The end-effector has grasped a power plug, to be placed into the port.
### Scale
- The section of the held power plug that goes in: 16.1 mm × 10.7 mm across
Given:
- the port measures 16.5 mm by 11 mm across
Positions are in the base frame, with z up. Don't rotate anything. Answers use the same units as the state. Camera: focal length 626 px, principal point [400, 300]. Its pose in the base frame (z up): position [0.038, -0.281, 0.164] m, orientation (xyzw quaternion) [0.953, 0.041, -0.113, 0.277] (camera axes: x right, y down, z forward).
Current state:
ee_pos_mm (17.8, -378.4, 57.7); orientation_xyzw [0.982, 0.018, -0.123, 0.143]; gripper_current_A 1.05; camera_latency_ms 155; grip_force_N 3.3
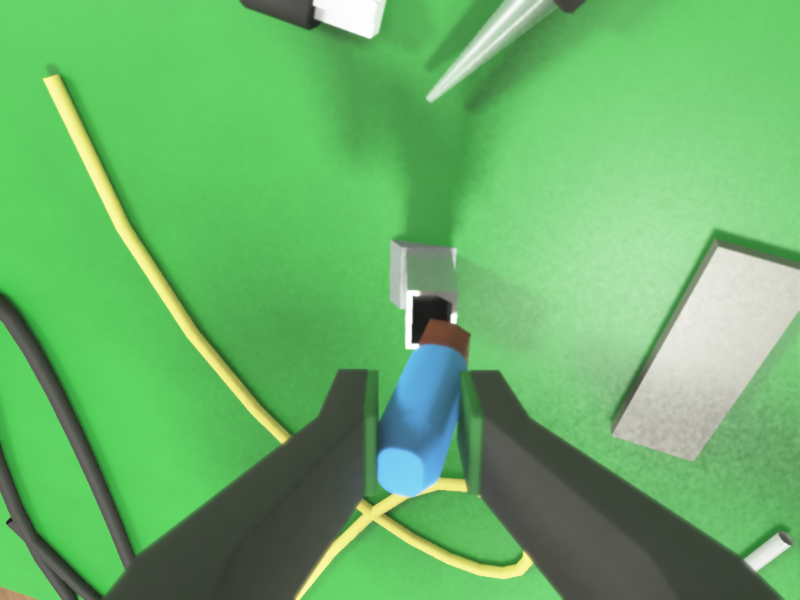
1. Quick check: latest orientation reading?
[0.982, 0.018, -0.123, 0.143]
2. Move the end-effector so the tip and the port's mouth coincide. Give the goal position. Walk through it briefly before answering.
Now at (17.8, -378.4, 57.7)
Move by (-6.9, 0.1, -11.1)
x: 17.8 - 6.9 = 10.9
y: -378.4 + 0.1 = -378.3
z: 57.7 - 11.1 = 46.6
Final answer: (10.9, -378.3, 46.6)
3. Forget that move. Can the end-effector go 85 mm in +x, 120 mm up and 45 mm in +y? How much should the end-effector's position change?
(85.0, 45.0, 120.0)
